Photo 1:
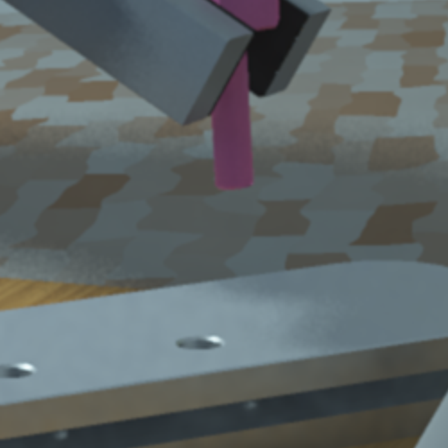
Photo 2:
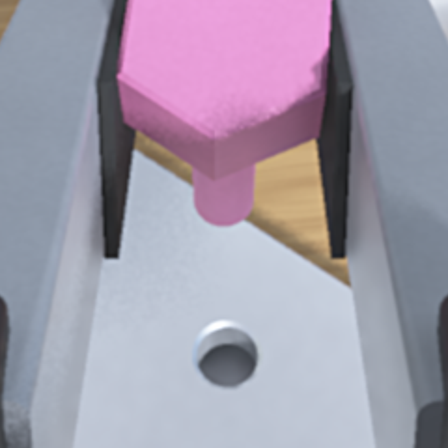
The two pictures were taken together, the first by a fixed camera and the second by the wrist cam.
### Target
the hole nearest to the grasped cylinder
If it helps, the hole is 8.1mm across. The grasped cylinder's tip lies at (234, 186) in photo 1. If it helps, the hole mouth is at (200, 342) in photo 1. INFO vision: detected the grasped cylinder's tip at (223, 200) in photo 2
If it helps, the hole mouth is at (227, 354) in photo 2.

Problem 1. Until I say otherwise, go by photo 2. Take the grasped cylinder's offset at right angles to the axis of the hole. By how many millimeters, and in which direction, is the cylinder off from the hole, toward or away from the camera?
6.9 mm away from the camera
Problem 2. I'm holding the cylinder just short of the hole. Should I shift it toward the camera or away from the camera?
I should shift it toward the camera.
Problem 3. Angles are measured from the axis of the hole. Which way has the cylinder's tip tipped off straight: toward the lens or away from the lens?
Away from the lens, by 3°.
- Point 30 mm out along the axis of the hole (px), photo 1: (199, 184)
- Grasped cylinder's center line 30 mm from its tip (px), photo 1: (224, 18)
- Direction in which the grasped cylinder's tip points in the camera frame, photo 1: [0.12, 0.95, 0.30]
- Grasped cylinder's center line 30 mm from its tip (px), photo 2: (225, 72)
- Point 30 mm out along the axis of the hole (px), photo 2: (227, 257)
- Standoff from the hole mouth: 30.1 mm
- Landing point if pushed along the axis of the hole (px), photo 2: (224, 304)
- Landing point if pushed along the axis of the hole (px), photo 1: (234, 346)
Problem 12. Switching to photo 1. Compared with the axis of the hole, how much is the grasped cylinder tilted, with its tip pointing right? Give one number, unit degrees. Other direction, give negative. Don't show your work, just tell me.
3
